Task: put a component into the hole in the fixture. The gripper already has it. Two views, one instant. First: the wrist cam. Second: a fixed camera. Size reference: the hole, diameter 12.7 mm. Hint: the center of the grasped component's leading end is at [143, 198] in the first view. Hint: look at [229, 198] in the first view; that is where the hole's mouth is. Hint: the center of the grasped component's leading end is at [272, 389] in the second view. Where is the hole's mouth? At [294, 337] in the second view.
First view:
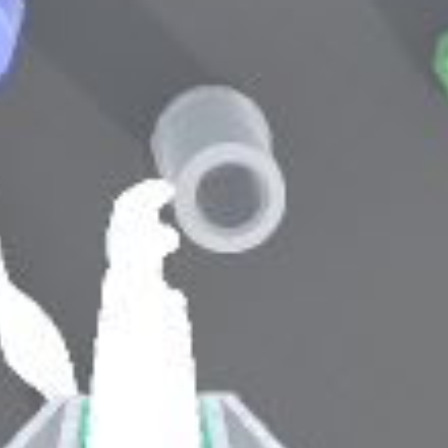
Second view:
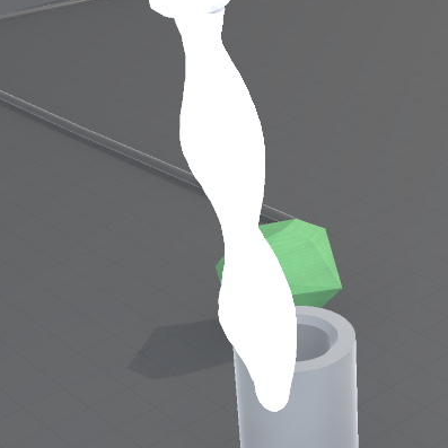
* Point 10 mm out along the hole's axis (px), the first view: [236, 218]
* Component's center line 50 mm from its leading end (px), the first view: [143, 289]
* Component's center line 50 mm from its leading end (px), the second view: [214, 102]
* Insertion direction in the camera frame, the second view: [0.05, 0.91, 0.42]
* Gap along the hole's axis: 0 mm
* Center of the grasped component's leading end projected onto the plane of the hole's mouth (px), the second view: [272, 391]
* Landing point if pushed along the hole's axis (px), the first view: [143, 197]
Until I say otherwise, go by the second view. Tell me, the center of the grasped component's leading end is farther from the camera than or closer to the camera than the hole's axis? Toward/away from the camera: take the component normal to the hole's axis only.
Closer
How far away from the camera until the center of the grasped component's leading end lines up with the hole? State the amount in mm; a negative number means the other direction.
16
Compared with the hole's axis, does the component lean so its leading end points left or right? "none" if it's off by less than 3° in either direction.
Right
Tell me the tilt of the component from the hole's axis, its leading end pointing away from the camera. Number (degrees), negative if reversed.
1.2
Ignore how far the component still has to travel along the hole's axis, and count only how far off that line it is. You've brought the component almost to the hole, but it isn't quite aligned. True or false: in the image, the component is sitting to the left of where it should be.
True
